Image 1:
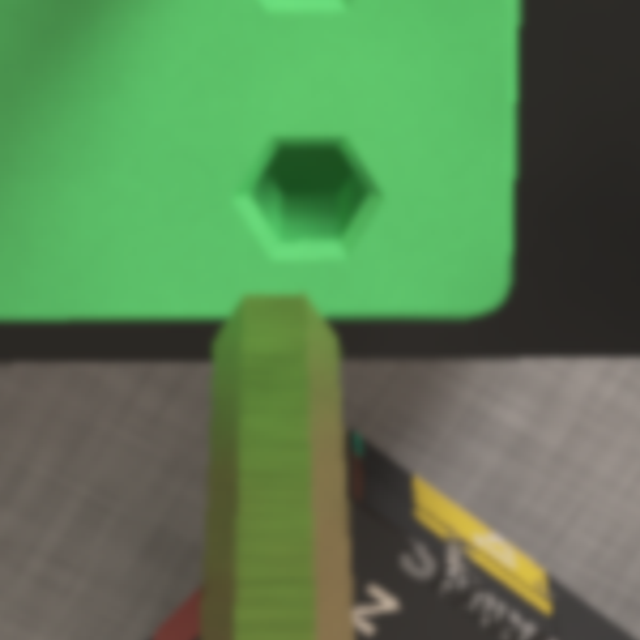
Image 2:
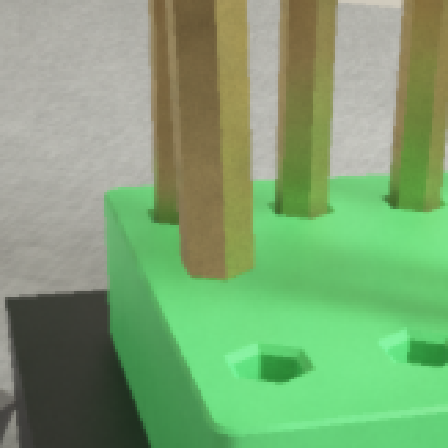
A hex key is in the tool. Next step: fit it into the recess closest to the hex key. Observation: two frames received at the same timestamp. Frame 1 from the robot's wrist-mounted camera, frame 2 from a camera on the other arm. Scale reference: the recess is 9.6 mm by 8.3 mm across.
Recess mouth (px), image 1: (308, 199)
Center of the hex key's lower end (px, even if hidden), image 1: (275, 337)
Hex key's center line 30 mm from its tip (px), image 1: (276, 573)
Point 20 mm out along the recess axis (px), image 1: (307, 309)
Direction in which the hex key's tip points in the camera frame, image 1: [-0.03, -0.44, 0.90]
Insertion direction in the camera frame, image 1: [-0.01, -0.39, 0.92]
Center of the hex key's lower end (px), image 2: (217, 268)
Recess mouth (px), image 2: (269, 362)
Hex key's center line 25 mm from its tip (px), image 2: (208, 57)
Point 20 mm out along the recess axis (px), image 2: (273, 209)
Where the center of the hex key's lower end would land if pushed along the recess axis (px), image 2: (217, 358)
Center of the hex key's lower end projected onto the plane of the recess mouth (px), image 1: (278, 269)
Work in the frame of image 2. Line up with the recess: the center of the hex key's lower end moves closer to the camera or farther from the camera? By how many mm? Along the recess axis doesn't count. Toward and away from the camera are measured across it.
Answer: Closer, 0.9 mm
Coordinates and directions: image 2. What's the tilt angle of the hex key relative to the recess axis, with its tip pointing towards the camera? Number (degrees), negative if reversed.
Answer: -2
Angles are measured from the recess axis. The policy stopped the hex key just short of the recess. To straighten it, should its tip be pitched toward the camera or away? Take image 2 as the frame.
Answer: Its tip should be pitched toward the camera.
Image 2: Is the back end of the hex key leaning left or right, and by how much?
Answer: Left, 2°
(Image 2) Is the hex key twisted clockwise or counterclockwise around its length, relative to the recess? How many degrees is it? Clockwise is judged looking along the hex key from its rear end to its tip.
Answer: 0 deg
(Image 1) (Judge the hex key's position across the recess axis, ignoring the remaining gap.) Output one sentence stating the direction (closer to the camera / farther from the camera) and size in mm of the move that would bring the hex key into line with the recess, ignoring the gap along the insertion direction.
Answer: Move it 6.2 mm closer to the camera.
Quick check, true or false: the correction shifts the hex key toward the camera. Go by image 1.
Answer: True
